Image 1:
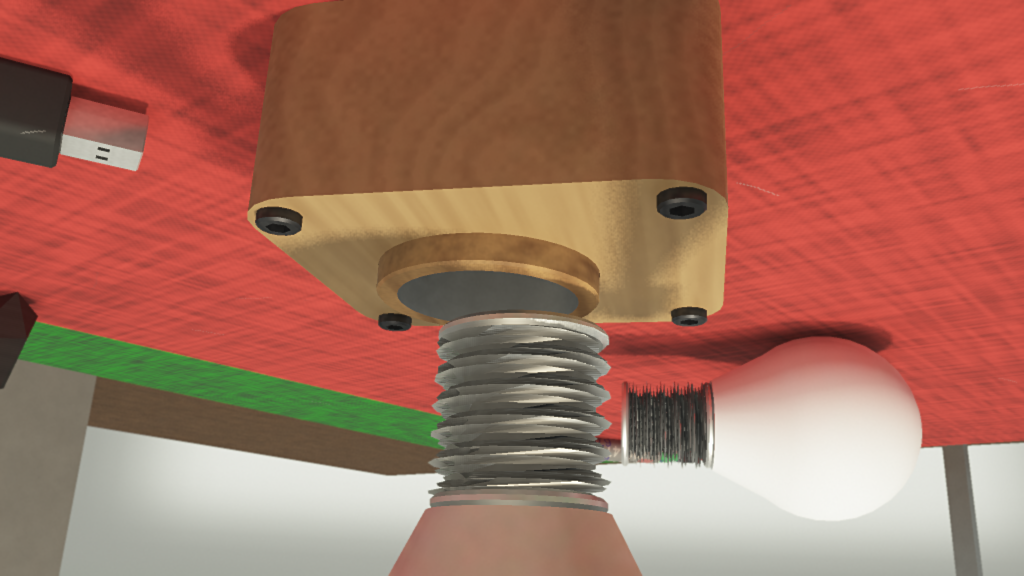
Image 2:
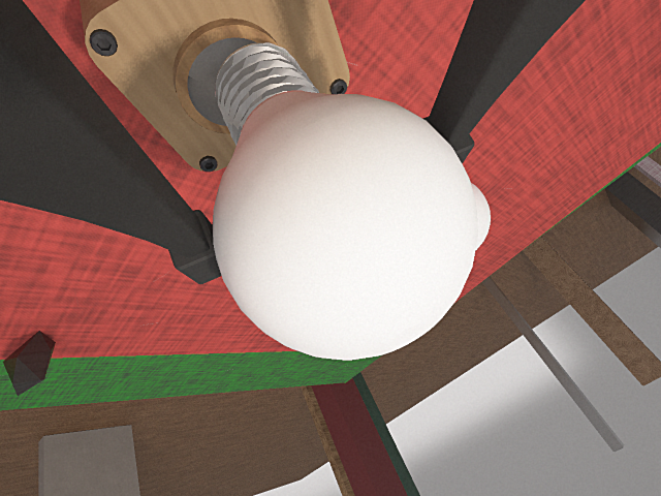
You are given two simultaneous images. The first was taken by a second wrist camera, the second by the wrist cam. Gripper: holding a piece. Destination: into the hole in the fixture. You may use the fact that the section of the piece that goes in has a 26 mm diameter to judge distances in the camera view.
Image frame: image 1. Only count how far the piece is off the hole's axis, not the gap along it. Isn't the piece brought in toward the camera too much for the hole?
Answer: Yes
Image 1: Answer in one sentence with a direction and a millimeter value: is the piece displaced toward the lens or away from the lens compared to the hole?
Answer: It is displaced 0.7 mm toward the lens.
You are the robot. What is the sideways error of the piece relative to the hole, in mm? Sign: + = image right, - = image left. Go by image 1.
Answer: +5.5 mm
